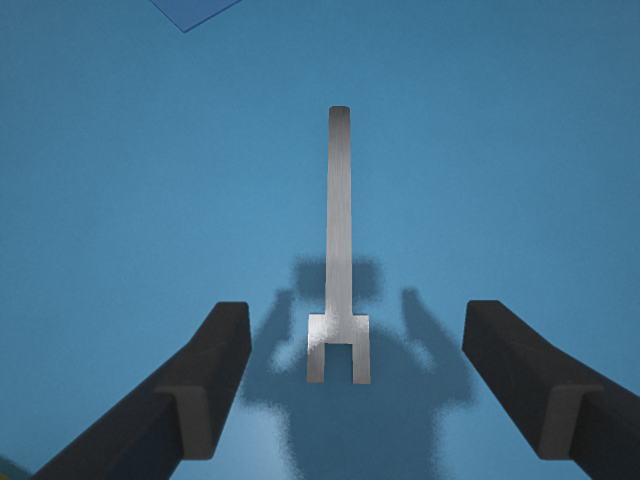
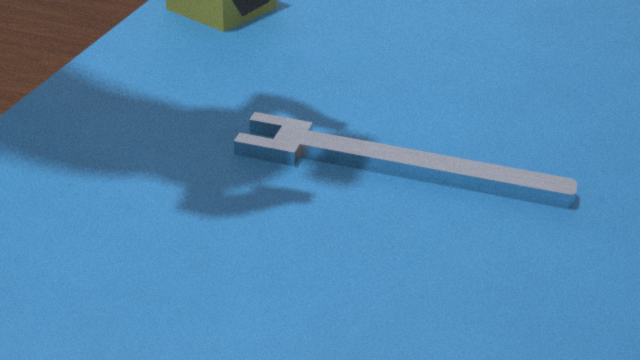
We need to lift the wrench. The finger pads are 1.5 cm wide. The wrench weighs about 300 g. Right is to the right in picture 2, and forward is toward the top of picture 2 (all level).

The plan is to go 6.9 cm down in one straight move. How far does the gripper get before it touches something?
All the way
